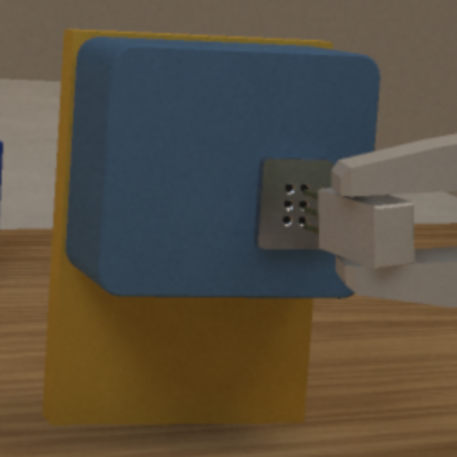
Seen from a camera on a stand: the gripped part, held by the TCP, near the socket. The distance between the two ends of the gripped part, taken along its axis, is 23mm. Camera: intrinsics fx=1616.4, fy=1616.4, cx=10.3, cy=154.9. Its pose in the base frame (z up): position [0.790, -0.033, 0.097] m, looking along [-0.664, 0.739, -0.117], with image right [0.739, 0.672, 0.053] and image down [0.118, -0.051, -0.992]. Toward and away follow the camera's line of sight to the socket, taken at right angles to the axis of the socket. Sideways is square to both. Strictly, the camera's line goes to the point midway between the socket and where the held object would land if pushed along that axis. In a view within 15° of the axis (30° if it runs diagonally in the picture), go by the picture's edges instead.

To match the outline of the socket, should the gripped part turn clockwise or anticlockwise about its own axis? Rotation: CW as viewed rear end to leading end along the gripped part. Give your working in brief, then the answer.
Across its leading end, its midline runs from (313, 189) to (314, 227)
Matched to the socket, that would run from (315, 189) to (312, 227)
So it's rolled about 6° anticlockwise
Answer: clockwise
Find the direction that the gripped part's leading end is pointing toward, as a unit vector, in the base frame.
[-0.86, 0.50, 0.00]
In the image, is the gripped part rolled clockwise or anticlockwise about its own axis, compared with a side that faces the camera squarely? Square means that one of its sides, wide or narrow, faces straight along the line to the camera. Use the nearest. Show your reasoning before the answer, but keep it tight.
Across its leading end, its midline runs from (313, 189) to (314, 227)
Square to the camera, that would run from (319, 190) to (307, 227)
So it's rolled about 22° anticlockwise
Answer: anticlockwise
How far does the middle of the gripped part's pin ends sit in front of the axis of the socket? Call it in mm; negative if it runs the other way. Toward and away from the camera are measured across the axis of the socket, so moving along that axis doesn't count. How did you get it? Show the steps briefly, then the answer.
Leading end at (313, 208), socket at (296, 204)
Gap along the axis ≈ 12.2 mm
Pushed straight in, it lands at (283, 196)
Its miss has a component of 15.1 px toward the viewer
Scale that way ≈ 5.95 px/mm
Offset = 15.1 / 5.95 = 2.5 mm
Answer: 2.5
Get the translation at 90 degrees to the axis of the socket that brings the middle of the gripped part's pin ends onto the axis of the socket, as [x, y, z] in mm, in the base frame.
[1.3, 1.8, -1.3]
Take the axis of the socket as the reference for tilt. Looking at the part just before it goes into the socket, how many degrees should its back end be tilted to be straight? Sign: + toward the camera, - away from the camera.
+5°
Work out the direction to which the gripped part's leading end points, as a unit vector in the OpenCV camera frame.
[-0.30, -0.13, 0.95]
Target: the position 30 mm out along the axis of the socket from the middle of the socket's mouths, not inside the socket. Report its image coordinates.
(378, 238)
